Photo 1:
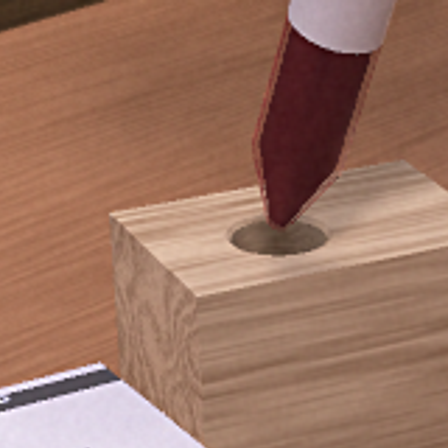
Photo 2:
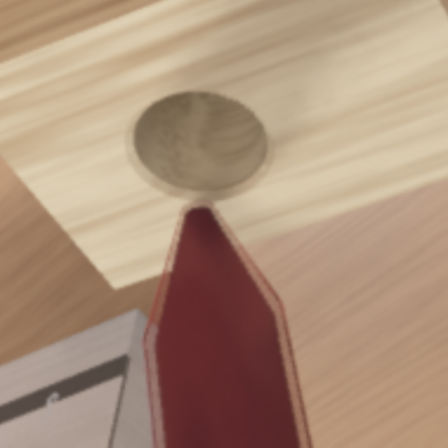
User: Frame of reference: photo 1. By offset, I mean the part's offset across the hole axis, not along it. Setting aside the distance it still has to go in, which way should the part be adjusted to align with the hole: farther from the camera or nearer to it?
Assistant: Farther
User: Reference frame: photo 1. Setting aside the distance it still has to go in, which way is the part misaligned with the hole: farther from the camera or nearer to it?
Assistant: Nearer
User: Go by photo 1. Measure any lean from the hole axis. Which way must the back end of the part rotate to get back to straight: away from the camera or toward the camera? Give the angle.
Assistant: Away from the camera, 13°
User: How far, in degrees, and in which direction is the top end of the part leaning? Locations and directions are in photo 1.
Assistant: 15° to the right
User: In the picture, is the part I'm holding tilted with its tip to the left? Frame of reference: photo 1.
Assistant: Yes
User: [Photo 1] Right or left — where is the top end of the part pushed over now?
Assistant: It is pushed over to the right.
